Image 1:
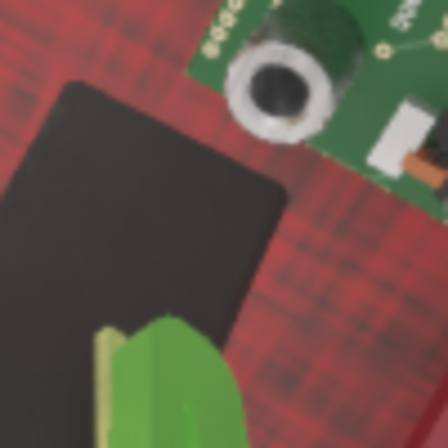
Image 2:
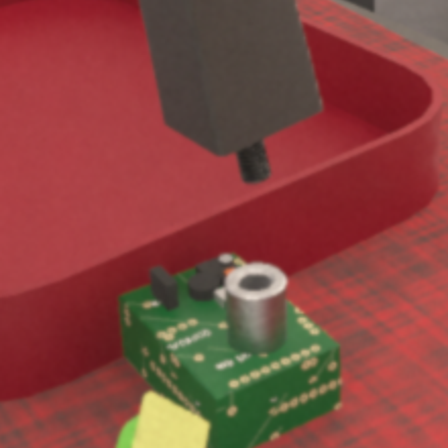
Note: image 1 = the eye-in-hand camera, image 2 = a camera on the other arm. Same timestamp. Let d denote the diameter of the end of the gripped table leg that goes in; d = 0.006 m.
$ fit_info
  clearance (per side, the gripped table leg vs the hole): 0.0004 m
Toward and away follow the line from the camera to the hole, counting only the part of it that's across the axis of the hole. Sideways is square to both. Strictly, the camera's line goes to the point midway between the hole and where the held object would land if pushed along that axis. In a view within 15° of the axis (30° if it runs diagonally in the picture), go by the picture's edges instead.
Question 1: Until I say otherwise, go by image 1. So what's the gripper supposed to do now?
Tilt the gripped table leg's back end 5 deg to the left and 8 deg away from the viewer, pivoting on its leading end. Shift the gripped table leg 5.5 mm to the right and 1.6 mm away from the viewer. Then push it straight in.
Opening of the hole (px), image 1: (276, 95)
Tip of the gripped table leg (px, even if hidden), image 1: (157, 170)
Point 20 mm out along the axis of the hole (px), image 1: (217, 181)
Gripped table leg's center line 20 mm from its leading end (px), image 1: (111, 263)
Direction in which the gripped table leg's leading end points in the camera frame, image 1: [0.33, -0.42, 0.84]
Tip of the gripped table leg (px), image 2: (256, 176)
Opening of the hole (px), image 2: (255, 279)
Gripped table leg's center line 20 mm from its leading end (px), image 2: (234, 82)
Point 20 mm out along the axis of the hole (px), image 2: (252, 193)
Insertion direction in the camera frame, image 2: [0.00, 0.92, 0.40]
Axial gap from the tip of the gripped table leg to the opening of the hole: 26.7 mm
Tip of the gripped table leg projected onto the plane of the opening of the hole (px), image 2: (260, 295)
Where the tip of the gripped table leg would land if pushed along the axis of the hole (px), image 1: (242, 57)
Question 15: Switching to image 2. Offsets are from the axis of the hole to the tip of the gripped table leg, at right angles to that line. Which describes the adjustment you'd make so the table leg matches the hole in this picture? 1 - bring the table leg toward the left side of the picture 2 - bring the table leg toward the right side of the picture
1
